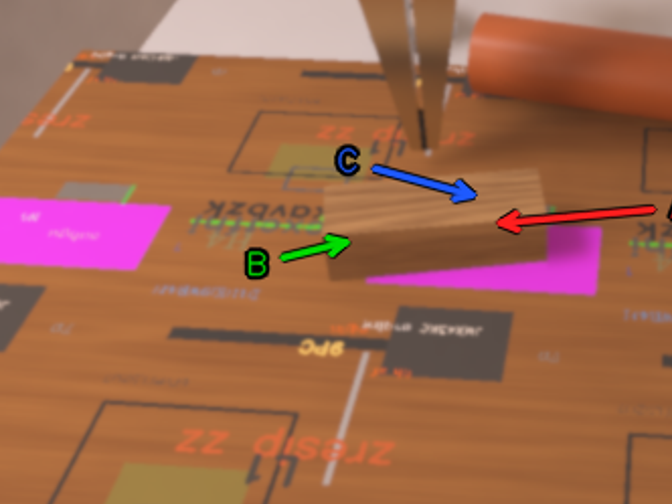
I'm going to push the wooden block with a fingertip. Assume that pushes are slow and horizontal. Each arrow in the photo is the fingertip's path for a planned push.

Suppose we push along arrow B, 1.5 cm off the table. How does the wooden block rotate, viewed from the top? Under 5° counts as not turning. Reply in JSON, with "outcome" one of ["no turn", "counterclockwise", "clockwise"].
{"outcome": "no turn"}
